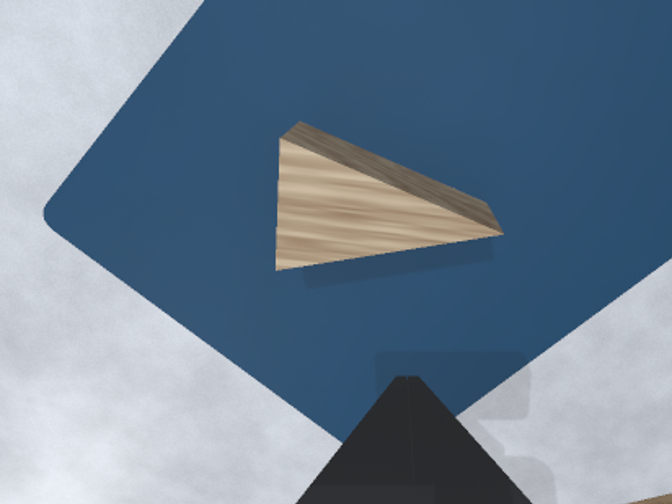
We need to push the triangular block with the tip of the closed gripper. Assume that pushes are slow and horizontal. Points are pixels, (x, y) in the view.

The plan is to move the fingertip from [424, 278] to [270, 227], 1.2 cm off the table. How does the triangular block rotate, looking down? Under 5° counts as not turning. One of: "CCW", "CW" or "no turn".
CW
